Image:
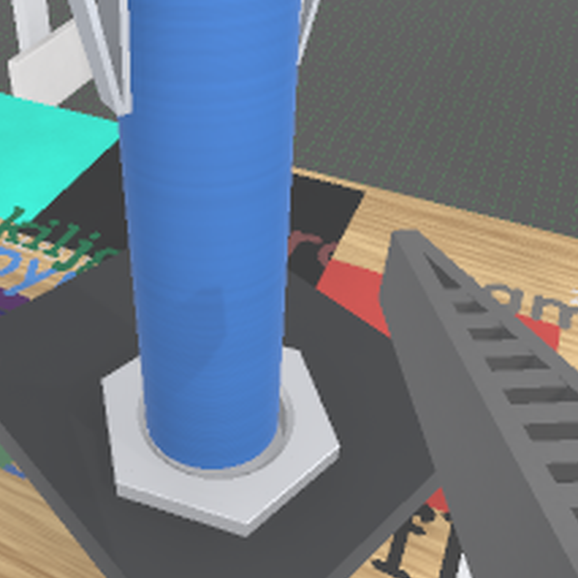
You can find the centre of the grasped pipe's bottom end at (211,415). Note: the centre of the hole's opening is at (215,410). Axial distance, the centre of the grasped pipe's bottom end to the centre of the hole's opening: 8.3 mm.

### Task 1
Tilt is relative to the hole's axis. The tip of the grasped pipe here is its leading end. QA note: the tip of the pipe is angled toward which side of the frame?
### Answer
Right
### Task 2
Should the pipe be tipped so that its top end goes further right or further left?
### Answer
right
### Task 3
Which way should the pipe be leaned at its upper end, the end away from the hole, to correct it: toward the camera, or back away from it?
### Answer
Toward the camera
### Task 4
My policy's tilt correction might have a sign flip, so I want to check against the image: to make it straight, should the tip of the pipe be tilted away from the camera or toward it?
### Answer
The tip should be tilted away from the camera.
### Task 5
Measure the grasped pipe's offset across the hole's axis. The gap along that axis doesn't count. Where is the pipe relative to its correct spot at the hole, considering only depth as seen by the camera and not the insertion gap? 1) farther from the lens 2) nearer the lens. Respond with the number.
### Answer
2
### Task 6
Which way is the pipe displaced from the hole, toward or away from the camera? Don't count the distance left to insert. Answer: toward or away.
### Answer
toward
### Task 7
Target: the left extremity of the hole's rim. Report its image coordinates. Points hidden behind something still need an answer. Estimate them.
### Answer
(144,406)
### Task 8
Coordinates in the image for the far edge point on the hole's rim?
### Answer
(217,356)
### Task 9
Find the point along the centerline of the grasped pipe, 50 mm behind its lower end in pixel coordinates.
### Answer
(208,272)
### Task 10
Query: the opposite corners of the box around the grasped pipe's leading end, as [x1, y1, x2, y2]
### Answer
[146, 370, 277, 469]
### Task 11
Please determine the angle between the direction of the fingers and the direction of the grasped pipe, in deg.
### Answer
5.7°
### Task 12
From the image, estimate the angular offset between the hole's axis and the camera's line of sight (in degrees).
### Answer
37.8°
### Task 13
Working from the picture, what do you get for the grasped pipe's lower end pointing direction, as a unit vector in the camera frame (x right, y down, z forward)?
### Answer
[0.05, 0.82, 0.57]
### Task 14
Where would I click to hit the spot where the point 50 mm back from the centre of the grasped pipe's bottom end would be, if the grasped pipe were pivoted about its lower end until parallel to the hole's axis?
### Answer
(216,284)
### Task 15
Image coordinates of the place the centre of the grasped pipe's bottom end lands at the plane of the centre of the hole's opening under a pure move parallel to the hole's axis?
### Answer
(211,433)
